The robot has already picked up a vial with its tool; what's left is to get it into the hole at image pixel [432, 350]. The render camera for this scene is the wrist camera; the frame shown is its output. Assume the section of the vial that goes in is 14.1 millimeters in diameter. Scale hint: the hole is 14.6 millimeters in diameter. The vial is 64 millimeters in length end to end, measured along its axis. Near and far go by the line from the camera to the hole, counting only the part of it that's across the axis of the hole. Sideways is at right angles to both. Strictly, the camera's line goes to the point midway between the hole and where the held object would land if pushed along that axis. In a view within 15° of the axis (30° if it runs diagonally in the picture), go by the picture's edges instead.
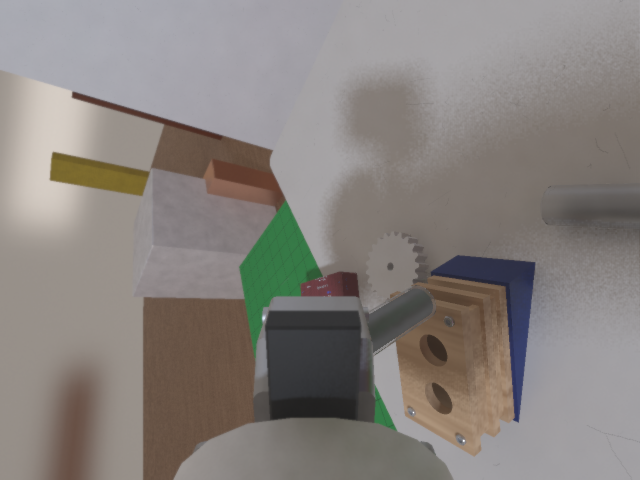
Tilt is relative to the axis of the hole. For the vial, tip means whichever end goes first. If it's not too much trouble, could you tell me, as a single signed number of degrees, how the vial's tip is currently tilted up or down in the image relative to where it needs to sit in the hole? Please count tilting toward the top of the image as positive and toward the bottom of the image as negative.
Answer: +4°
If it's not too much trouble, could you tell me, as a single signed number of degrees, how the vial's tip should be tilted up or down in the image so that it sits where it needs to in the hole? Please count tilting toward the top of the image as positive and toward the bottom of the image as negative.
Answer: -4°
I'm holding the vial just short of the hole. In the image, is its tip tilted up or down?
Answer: Up
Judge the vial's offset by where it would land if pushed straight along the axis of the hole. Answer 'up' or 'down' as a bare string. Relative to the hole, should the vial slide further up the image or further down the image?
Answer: down
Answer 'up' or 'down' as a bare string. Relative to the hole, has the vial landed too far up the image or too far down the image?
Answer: up
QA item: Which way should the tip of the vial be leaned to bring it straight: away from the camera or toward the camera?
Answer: The tip should be leaned 4° away from the camera.
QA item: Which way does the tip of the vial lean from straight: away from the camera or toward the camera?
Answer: The tip leans 4° toward the camera.
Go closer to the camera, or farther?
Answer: Farther.
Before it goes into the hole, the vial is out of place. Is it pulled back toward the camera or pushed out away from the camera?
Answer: Pulled back
